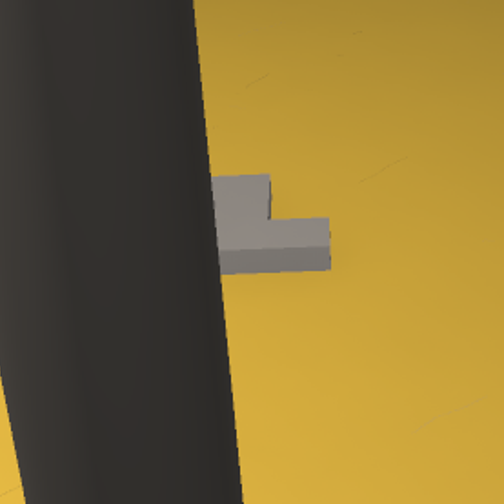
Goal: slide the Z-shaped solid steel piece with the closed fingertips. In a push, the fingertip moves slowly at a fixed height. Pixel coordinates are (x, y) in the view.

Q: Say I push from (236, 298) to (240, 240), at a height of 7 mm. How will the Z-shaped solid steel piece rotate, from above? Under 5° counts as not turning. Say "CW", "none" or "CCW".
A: none
